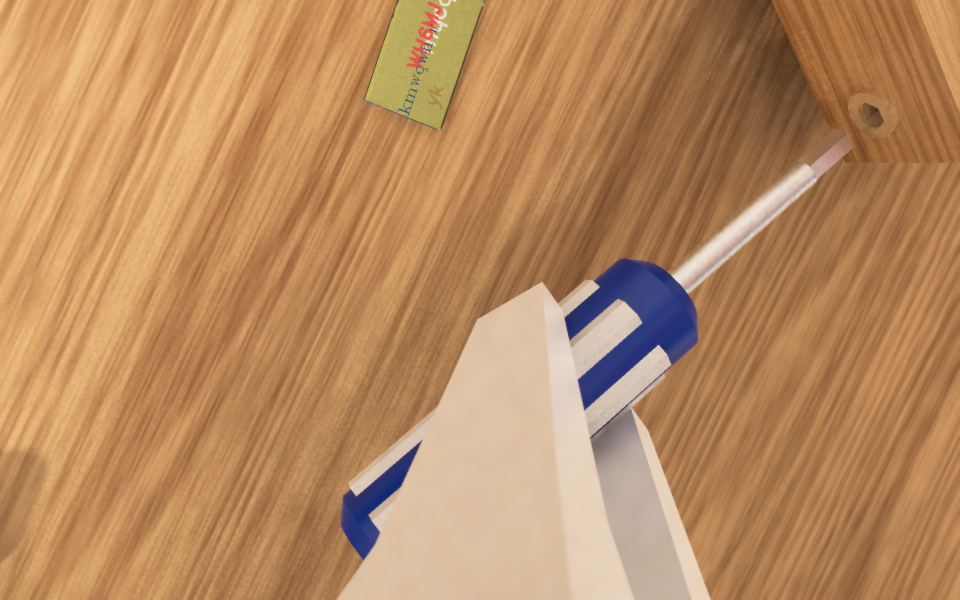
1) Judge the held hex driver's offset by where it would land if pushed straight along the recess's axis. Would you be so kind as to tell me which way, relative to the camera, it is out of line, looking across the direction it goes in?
Away from the camera
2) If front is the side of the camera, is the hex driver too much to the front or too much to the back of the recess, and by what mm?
Too much to the back, 0.8 mm.
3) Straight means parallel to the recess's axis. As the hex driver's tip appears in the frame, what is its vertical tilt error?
Tip tilted up
